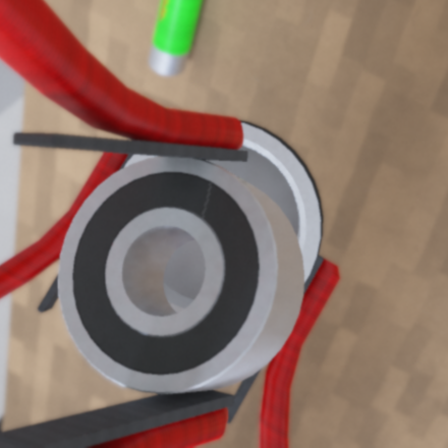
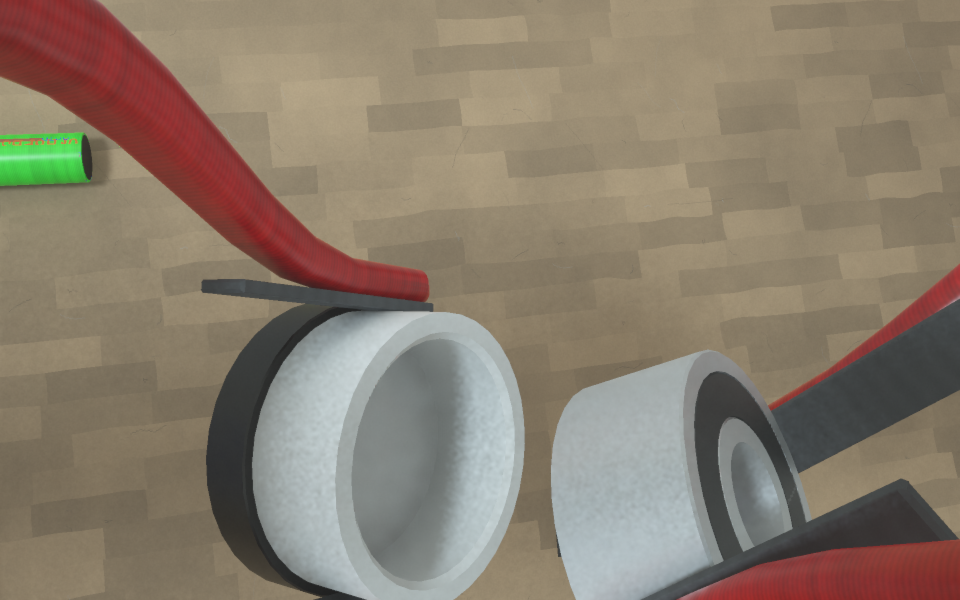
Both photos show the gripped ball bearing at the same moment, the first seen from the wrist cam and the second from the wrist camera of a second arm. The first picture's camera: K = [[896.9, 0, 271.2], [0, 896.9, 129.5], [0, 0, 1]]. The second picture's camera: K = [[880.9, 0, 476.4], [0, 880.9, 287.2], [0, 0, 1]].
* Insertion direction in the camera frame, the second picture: [-0.80, 0.00, 0.60]
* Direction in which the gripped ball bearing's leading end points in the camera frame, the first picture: [0.28, 0.24, 0.93]
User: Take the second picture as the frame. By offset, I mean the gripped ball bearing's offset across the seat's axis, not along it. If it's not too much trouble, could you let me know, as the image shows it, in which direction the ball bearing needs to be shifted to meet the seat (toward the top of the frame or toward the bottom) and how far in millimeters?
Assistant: Toward the top of the frame, 4.7 mm
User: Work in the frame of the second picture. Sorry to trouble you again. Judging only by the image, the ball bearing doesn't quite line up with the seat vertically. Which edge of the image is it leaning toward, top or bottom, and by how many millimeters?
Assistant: Bottom, 4.7 mm
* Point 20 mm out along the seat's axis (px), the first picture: x=205, y=232
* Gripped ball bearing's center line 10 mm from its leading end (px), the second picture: x=713, y=511
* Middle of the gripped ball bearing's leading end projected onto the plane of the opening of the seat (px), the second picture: x=415, y=488
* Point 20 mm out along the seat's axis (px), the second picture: x=559, y=476
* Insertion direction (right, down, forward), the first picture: [0.01, 0.05, 1.00]
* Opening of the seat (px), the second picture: x=442, y=458
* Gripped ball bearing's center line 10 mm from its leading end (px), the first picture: x=177, y=273
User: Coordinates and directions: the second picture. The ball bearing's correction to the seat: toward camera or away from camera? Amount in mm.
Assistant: Away from camera, 4.9 mm.
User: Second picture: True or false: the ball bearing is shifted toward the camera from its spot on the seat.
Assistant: True
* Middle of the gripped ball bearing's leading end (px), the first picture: x=200, y=279
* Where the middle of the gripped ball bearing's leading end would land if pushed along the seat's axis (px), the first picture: x=215, y=260
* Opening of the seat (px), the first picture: x=213, y=226
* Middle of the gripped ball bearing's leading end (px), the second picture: x=634, y=528
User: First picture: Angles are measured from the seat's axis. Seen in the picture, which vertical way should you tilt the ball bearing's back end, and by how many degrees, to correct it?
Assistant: Down, 11°
